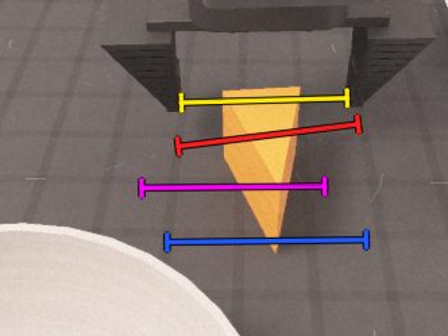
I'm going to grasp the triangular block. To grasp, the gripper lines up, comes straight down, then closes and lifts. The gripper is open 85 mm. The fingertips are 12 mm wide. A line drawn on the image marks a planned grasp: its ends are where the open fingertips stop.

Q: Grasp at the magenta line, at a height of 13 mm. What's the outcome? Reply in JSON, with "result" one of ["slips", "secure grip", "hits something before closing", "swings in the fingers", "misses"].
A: {"result": "secure grip"}
